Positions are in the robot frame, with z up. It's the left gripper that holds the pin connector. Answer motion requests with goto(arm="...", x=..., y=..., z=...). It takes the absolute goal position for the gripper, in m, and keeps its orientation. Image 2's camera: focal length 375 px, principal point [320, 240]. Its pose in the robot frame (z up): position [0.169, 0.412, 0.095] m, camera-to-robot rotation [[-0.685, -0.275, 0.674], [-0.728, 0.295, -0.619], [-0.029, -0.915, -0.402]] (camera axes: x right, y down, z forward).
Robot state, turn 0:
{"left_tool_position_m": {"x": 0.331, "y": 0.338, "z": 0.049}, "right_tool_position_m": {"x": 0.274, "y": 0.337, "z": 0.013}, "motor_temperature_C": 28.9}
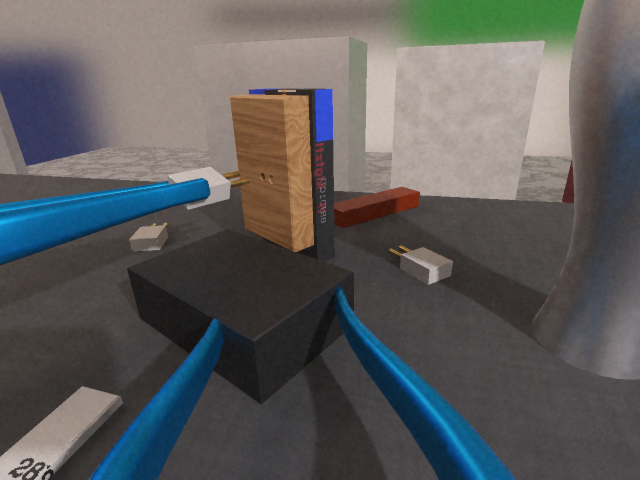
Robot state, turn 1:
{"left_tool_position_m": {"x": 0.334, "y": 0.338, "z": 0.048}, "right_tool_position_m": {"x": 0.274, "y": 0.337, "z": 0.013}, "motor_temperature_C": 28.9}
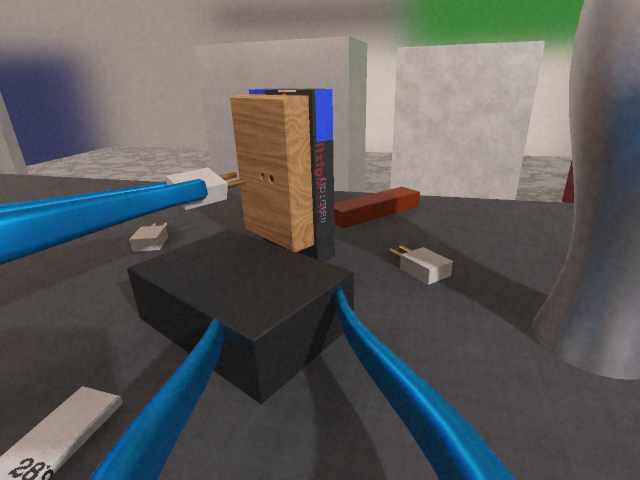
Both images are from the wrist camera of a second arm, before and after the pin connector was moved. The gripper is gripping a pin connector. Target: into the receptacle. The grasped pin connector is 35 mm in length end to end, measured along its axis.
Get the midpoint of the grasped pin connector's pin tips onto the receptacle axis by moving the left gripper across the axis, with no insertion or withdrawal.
goto(arm="left", x=0.334, y=0.338, z=0.045)

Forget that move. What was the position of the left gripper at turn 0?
{"x": 0.331, "y": 0.338, "z": 0.049}
